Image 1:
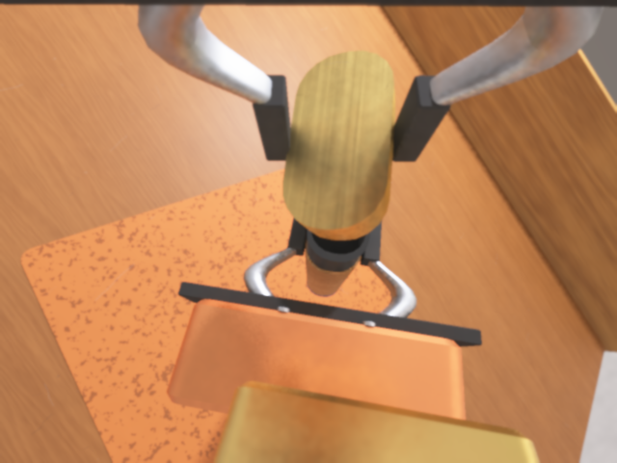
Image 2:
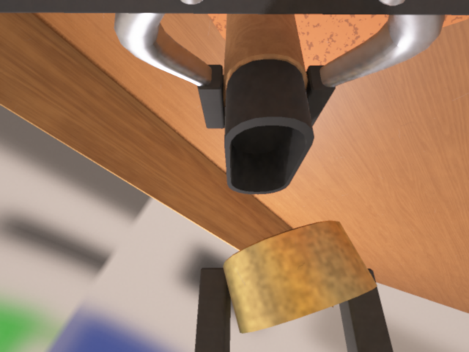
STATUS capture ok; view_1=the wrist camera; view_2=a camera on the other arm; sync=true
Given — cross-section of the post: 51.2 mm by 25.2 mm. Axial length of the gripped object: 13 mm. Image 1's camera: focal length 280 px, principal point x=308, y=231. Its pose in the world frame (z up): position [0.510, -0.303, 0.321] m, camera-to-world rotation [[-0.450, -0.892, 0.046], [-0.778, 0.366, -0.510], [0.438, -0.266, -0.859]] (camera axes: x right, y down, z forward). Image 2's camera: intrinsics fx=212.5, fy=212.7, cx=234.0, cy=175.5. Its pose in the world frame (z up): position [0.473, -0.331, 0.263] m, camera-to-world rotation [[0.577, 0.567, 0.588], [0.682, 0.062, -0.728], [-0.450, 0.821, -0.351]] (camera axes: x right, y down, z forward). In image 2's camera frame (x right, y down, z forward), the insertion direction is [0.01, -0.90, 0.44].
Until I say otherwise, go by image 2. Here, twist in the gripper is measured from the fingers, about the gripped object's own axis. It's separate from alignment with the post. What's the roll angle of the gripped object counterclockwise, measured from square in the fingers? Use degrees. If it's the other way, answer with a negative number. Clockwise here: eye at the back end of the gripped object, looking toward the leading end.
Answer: -7
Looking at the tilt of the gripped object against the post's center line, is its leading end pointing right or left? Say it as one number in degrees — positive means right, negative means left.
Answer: -18
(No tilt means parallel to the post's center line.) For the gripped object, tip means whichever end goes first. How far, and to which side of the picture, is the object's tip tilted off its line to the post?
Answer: 18° to the left
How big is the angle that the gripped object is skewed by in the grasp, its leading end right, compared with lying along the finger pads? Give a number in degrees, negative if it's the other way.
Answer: -18
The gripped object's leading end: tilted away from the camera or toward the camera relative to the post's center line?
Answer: away
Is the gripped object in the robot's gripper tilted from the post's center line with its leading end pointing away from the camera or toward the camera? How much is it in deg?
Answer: away, 4°
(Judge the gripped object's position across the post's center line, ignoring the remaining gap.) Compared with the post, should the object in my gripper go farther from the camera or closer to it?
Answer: It should go closer to the camera.
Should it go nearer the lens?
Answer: Yes
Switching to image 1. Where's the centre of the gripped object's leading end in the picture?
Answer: x=345, y=156
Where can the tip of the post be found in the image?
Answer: x=342, y=201
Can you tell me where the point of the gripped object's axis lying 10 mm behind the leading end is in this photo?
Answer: x=339, y=139
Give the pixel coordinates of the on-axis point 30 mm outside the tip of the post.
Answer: x=352, y=161
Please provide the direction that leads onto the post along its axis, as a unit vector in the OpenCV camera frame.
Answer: [0.00, 0.32, 0.95]
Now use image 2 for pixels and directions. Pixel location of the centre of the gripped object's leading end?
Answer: x=274, y=258
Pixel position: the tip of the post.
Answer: x=262, y=167
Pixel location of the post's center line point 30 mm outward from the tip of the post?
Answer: x=267, y=260
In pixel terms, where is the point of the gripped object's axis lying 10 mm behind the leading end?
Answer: x=288, y=296
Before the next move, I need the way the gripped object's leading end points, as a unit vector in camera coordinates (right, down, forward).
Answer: [-0.28, -0.81, 0.52]
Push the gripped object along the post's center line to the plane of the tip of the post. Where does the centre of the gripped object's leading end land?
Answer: x=268, y=170
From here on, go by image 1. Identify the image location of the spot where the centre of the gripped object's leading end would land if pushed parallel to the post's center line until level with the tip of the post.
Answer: x=337, y=196
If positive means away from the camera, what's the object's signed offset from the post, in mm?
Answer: +2 mm
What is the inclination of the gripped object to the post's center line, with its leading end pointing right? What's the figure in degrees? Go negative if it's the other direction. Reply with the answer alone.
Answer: 17
